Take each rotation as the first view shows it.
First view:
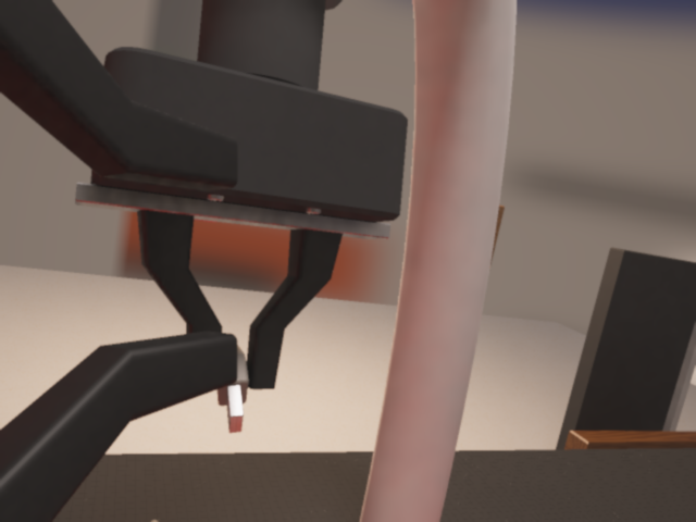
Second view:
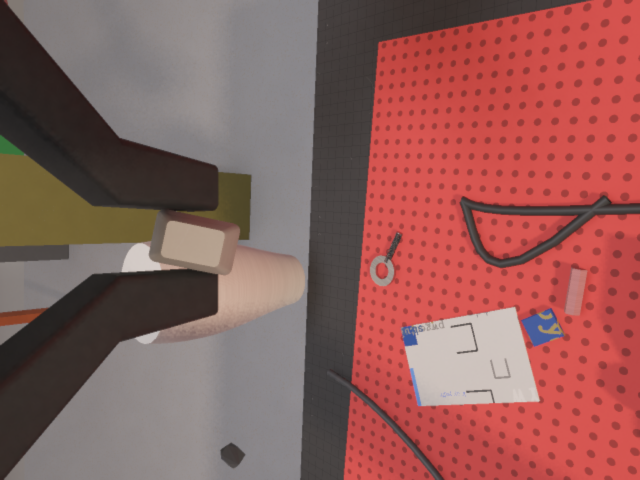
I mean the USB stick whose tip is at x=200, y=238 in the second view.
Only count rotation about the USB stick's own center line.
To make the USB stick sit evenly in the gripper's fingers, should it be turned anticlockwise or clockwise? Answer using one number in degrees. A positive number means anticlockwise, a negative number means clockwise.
-12
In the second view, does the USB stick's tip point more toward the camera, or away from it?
away
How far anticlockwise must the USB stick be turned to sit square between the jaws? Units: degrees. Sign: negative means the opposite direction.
-12
